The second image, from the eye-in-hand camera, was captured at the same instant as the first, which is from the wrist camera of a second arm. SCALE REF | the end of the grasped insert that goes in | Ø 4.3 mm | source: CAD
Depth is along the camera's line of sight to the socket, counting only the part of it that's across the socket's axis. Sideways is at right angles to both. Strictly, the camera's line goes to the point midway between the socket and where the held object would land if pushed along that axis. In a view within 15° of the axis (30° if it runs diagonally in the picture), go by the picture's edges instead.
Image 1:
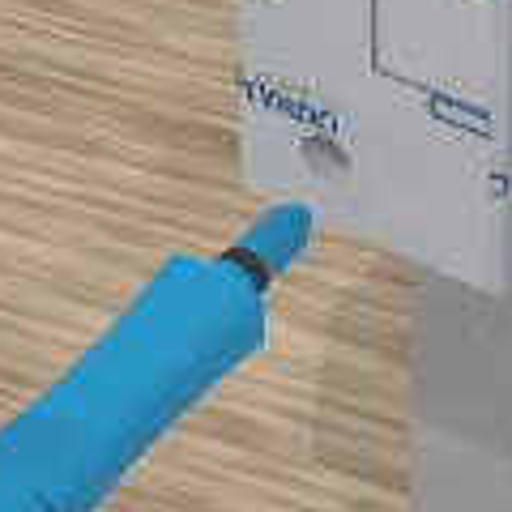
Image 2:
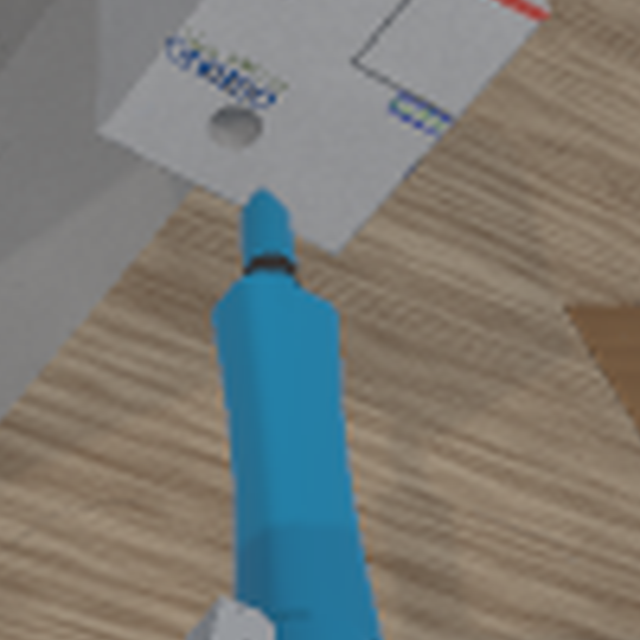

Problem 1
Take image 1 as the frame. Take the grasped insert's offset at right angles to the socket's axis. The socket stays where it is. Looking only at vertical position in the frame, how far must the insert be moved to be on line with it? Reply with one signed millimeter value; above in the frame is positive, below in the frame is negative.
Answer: +1.7 mm
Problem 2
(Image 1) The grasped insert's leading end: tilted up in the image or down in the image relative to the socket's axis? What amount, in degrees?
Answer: 0°
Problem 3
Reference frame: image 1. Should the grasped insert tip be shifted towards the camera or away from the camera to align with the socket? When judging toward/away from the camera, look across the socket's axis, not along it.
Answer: away
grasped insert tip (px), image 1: [301, 213]
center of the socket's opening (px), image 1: [325, 159]
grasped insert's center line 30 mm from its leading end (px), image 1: [72, 444]
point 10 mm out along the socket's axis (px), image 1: [254, 228]
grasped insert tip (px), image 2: [262, 197]
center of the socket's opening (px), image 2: [234, 127]
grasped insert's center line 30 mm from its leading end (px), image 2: [298, 543]
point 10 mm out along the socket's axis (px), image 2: [241, 218]
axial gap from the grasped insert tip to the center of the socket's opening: 6.8 mm
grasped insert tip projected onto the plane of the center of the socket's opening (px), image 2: [257, 137]
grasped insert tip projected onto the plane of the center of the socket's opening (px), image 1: [348, 166]
